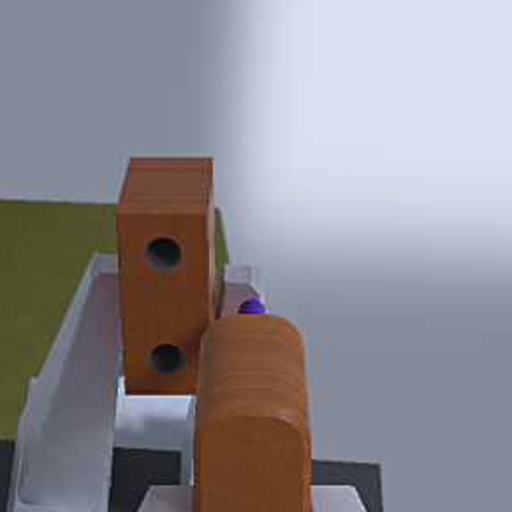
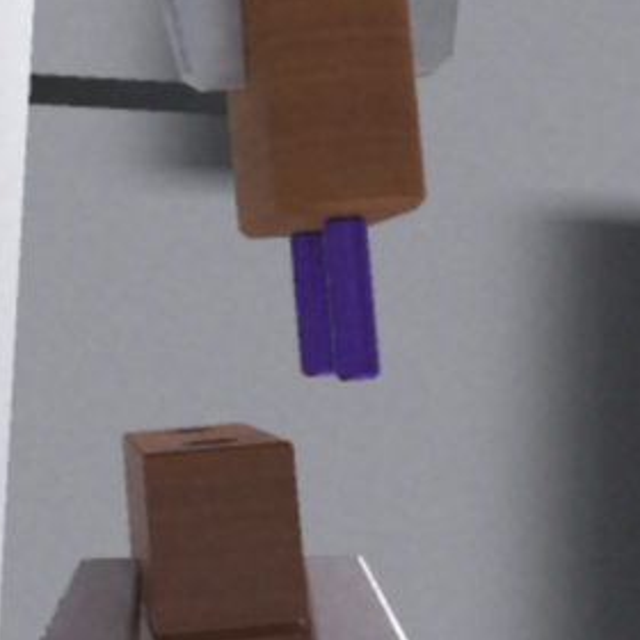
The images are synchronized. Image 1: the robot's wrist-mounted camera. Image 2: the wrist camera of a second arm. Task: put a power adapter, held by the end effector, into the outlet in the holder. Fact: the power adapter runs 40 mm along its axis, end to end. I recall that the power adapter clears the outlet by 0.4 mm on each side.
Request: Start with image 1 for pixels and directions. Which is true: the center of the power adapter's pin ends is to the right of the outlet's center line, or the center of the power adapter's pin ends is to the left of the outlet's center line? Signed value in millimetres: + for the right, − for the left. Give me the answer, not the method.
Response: 14.4
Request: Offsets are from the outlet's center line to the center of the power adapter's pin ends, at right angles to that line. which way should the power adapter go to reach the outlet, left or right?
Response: left
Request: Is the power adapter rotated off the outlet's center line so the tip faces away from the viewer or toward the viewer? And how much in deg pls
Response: Away, 0.1°
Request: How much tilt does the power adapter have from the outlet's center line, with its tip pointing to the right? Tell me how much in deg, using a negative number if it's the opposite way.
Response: -0.3
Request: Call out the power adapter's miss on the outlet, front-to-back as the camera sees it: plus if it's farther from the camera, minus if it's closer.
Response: +6.0 mm
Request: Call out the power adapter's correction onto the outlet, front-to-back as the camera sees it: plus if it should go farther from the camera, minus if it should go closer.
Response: -6.0 mm
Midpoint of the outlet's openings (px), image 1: (164, 307)
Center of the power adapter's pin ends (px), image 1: (252, 363)
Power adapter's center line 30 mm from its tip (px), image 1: (252, 481)
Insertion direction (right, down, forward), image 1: [0.01, -0.40, 0.92]
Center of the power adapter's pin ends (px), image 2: (338, 377)
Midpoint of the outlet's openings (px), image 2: (199, 436)
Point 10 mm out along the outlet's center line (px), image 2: (191, 340)
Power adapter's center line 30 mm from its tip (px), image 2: (313, 85)
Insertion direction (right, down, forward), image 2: [0.08, 0.99, -0.11]
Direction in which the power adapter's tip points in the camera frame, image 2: [0.08, 0.99, -0.11]
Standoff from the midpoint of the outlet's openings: 5.1 mm
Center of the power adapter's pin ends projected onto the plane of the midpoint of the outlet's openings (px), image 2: (343, 428)
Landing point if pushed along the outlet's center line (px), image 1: (252, 346)
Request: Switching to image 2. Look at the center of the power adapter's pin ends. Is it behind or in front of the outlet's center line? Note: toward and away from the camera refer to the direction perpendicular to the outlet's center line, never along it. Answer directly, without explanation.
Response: In front
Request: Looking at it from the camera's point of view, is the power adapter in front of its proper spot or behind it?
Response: front
